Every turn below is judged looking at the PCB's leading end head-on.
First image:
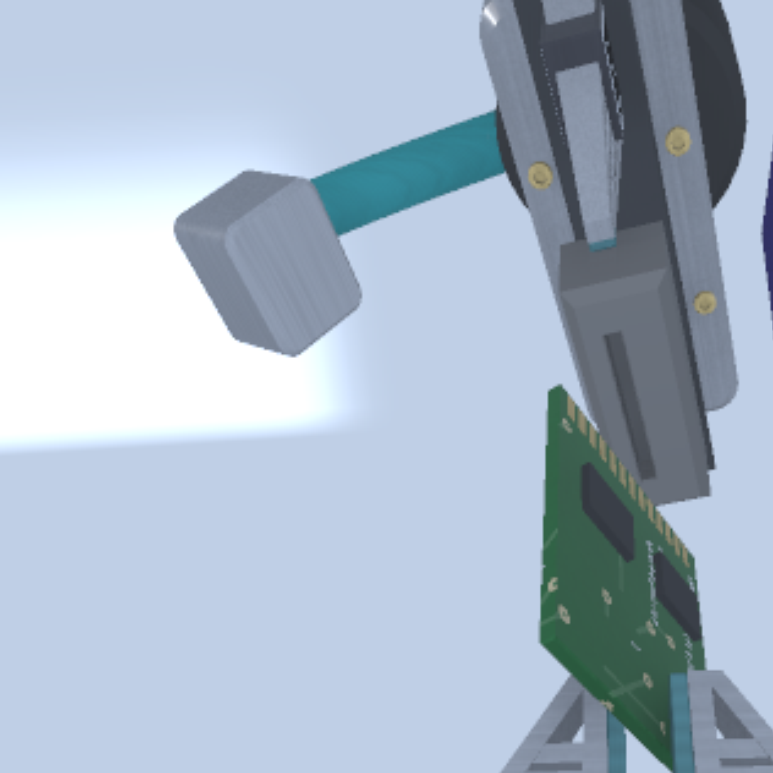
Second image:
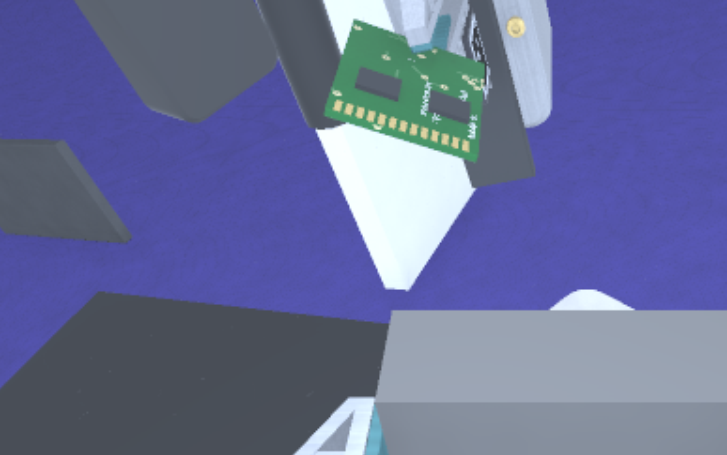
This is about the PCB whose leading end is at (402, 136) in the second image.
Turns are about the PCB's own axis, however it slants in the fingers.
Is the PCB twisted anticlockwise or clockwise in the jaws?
clockwise
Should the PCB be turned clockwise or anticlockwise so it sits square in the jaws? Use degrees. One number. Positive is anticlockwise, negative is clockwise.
32
